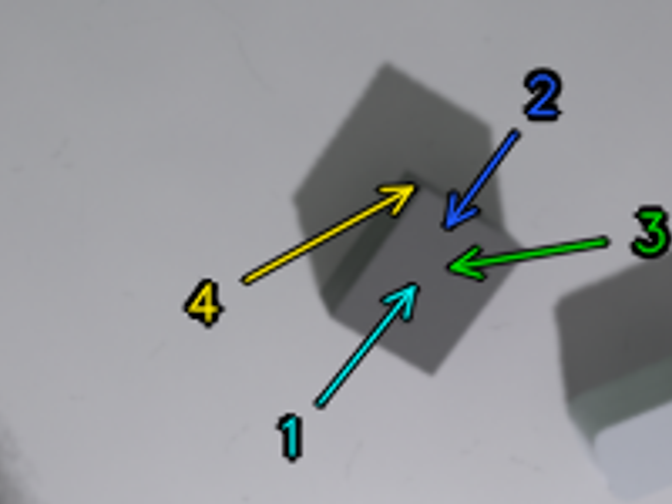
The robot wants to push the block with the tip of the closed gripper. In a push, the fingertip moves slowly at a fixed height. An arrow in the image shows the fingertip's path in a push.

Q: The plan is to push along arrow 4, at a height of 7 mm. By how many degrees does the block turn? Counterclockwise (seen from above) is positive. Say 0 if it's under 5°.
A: -17

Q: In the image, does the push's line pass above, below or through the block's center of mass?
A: Above it
